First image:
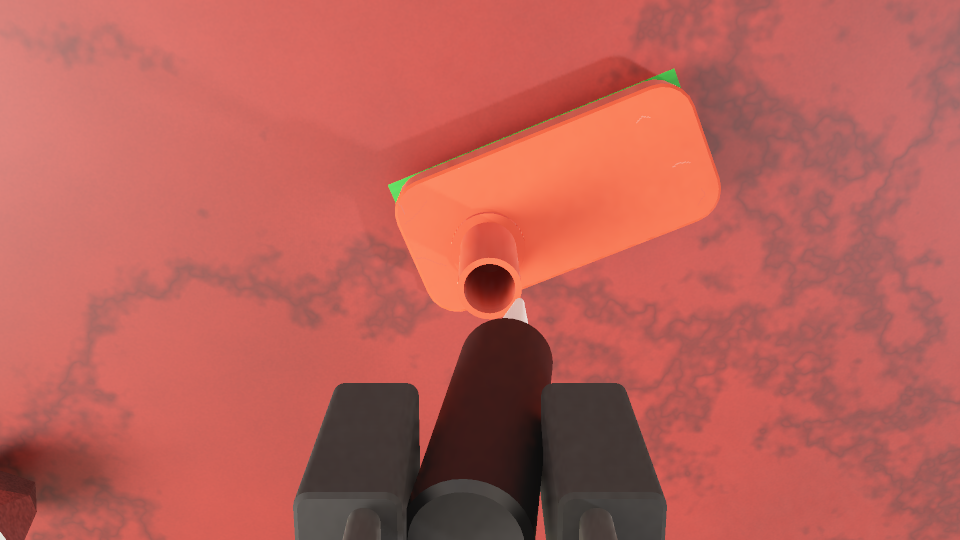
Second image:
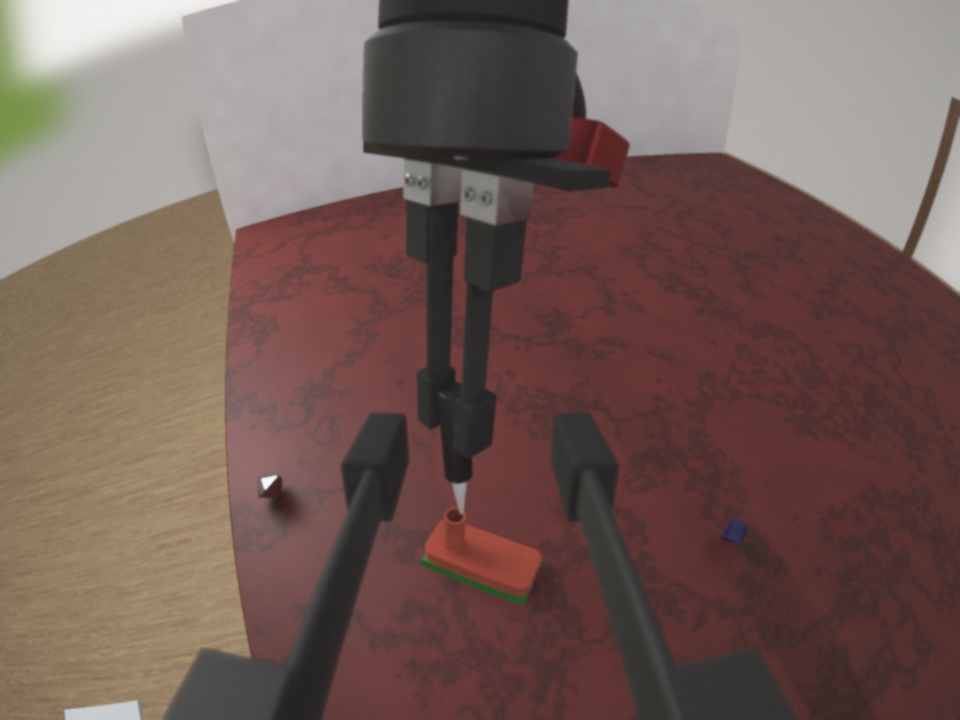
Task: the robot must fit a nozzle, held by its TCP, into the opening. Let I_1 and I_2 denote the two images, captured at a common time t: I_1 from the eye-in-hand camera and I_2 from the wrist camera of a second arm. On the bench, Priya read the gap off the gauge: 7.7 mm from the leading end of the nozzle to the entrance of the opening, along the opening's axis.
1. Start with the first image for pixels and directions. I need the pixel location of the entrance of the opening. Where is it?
(489, 288)

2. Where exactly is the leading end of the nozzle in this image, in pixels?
(519, 302)

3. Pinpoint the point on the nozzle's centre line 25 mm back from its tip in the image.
(508, 352)

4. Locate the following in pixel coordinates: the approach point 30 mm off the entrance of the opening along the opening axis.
(491, 343)

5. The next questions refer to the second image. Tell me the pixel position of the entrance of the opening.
(455, 515)

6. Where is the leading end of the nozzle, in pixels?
(461, 512)

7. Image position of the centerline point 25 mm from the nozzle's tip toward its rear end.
(459, 480)

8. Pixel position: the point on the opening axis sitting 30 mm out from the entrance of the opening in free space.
(456, 480)

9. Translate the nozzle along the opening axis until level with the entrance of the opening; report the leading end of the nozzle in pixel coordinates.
(461, 521)

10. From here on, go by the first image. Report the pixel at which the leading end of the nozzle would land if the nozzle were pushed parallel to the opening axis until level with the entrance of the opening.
(517, 290)

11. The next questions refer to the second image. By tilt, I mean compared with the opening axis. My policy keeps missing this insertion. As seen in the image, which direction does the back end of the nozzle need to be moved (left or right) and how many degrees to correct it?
Right, 5 degrees

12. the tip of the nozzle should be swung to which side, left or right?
left

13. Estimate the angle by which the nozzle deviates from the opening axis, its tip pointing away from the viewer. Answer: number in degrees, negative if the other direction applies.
-4

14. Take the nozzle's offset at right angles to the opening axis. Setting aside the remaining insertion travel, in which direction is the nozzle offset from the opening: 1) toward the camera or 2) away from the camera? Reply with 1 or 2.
1

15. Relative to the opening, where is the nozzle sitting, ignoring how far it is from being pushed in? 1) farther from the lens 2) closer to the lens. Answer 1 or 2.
2
